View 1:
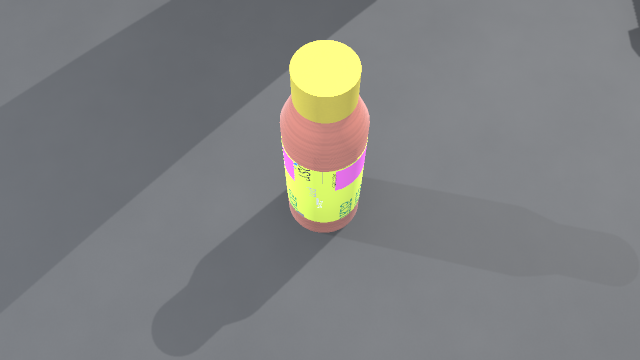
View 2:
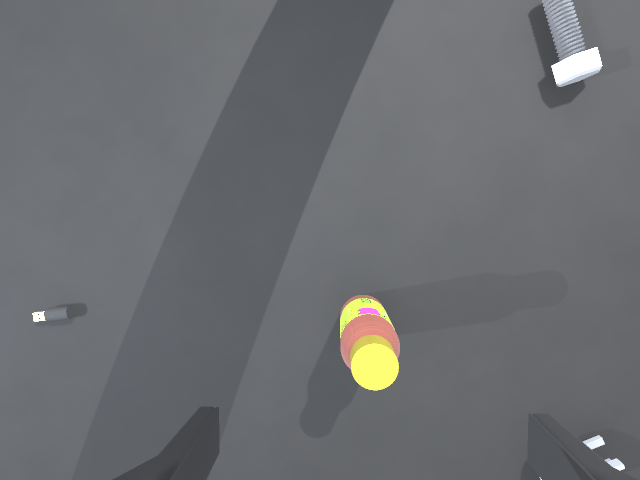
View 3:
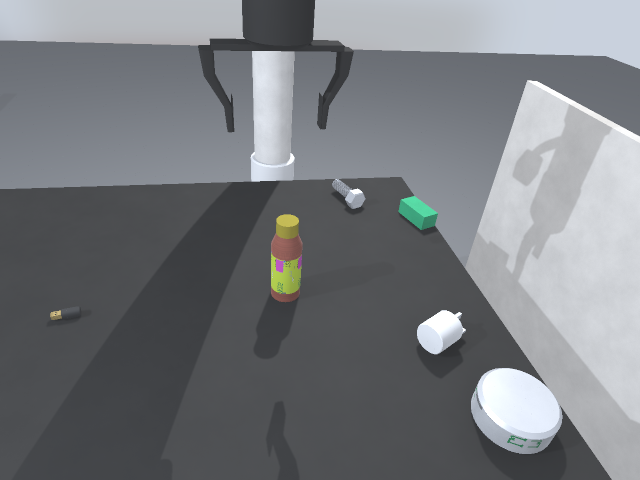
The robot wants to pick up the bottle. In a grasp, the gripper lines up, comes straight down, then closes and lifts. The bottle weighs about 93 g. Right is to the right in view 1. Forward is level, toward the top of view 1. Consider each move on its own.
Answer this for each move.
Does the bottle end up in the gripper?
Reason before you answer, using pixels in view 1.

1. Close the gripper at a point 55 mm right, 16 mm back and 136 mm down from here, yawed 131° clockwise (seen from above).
Open fingertips: (347, 131) and (536, 50)
Their height above the table: 96 mm
Way in: a finger hits the bottle at (346, 93).
Answer: No.

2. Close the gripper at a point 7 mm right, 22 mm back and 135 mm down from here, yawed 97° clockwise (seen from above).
Open fingertips: (277, 189) and (385, 26)
Their height above the table: 97 mm
Way in: clear.
The fingers overlap it by 23 mm from their tips.
Width at the pads: 29 mm
Once gripped, the pads press on it about 10° from head-on.
Weight: about 93 g
Center of mass: (324, 153), 4 mm horizontally from the middle of where it's gripped
The pads can hold that.
Answer: Yes.

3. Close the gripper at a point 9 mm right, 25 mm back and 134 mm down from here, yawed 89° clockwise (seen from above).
Open fingertips: (296, 202) and (378, 26)
Their height above the table: 97 mm
Way in: clear.
The fingers overlap it by 22 mm from their tips.
Width at the pads: 28 mm
Once gripped, the pads press on it about 20° from head-on.
Weight: about 93 g
Center of mass: (324, 153), 7 mm horizontally from the middle of where it's gripped
The pads can hold that.
Answer: Yes.

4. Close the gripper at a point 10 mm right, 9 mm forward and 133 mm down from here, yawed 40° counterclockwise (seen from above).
Open fingertips: (236, 66) and (440, 17)
Their height above the table: 99 mm
Way in: clear.
Between the pads: nothing. They close 7 mm to the side of it.
Answer: No.
